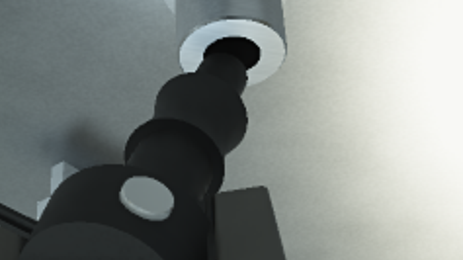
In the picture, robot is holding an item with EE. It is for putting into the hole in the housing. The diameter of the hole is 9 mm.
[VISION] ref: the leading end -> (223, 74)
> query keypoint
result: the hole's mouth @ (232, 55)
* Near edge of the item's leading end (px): (224, 51)
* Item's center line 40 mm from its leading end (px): (144, 218)
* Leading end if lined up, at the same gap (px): (233, 70)
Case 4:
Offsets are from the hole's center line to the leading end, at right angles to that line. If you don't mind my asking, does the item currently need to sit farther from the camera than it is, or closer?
closer
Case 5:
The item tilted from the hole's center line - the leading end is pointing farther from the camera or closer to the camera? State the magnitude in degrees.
Farther, 25.6 degrees
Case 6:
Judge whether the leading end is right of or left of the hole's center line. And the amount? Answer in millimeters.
Left, 1.6 mm
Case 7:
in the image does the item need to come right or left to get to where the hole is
right
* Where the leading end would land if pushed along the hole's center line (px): (222, 60)
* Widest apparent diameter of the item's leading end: 51 px
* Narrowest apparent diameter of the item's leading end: 44 px
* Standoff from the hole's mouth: 2.9 mm
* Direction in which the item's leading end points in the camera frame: [0.28, -0.52, 0.81]
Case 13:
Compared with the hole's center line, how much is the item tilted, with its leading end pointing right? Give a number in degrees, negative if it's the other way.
+15.4
